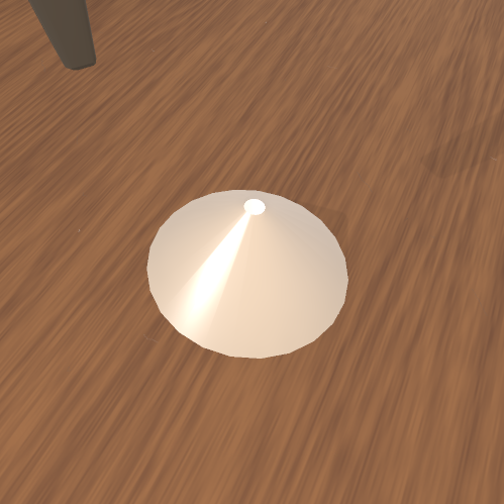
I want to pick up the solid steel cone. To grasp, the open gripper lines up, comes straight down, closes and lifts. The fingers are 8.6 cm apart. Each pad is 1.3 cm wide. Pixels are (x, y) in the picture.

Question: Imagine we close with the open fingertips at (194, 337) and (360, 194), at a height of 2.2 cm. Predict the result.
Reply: It slips out as the fingers close.
